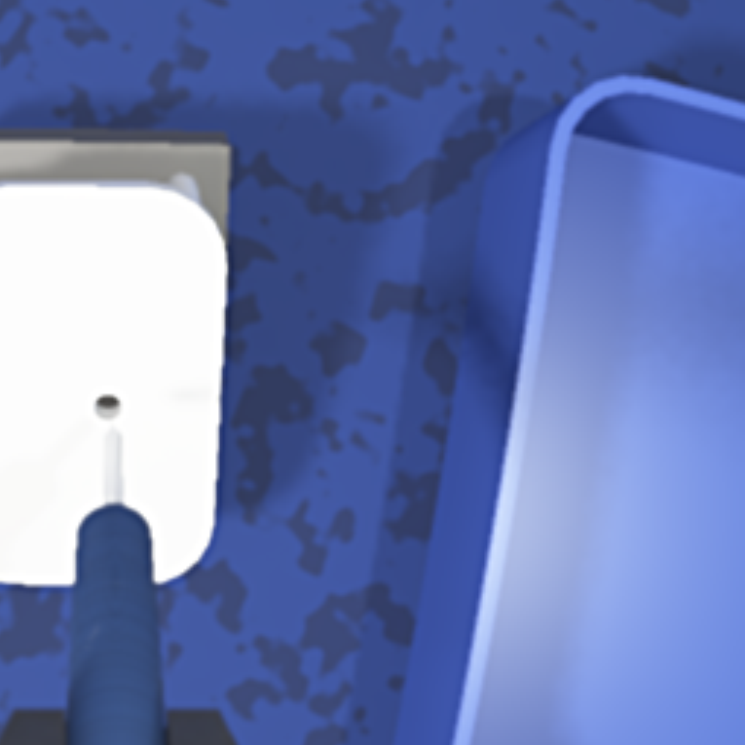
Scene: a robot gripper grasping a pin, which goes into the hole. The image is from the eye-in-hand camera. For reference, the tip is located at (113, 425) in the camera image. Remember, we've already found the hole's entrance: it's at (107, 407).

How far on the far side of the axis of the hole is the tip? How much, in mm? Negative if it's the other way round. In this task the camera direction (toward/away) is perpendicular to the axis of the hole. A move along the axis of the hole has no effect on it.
-1.6
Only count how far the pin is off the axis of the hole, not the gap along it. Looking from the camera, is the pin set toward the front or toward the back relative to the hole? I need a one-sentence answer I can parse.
It is set toward the front.
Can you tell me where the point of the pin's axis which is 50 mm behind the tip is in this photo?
(114, 599)
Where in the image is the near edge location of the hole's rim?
(108, 392)
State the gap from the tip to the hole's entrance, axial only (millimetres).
10.4 mm
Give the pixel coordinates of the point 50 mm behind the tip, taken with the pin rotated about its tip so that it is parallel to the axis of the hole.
(112, 601)
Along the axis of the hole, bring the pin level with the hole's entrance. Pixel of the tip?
(113, 397)
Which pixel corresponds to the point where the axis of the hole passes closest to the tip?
(107, 434)
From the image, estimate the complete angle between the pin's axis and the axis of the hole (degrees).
0.4°
